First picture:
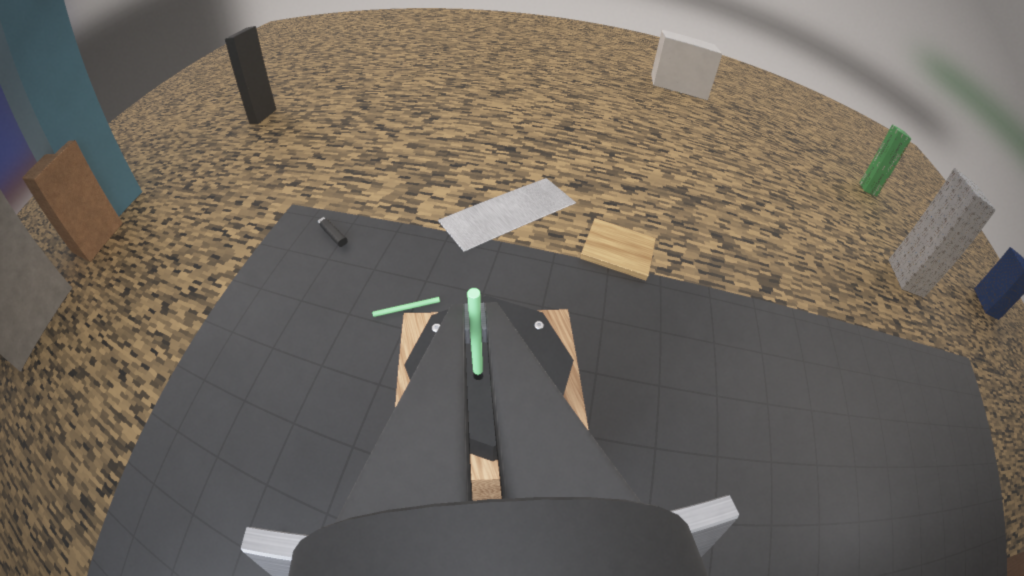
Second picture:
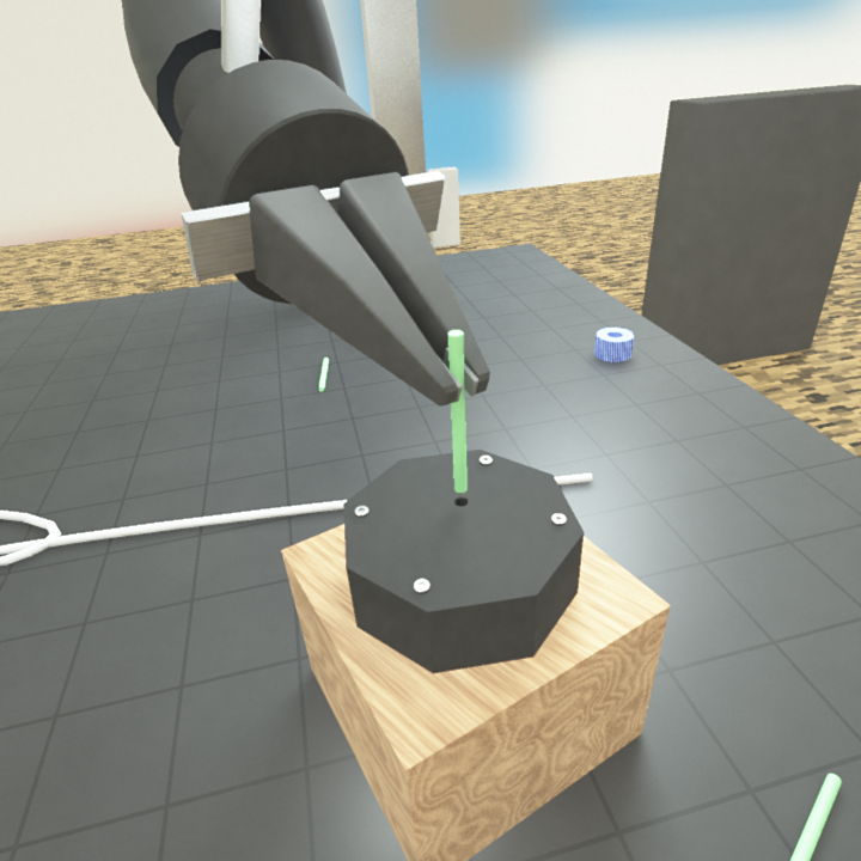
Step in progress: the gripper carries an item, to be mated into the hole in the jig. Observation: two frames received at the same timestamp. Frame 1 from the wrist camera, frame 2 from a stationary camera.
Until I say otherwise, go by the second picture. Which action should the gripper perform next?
It's lined up and straight, so push it straight in.
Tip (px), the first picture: (478, 370)
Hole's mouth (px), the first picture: (478, 375)
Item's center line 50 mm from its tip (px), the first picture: (474, 301)
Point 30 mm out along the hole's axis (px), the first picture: (476, 340)
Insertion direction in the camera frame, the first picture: [-0.05, 0.63, 0.78]
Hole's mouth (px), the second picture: (461, 501)
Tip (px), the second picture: (460, 489)
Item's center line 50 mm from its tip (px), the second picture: (456, 349)
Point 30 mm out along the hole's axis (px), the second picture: (458, 424)
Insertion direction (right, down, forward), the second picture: [0.06, 0.85, 0.53]
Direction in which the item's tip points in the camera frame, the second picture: [0.05, 0.85, 0.53]
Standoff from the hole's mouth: 5.0 mm
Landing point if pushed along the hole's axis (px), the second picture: (461, 501)
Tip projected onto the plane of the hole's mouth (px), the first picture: (478, 375)
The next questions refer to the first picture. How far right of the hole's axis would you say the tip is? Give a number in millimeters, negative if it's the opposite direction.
0.0
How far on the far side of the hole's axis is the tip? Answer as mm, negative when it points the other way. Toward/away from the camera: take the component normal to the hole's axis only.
0.0
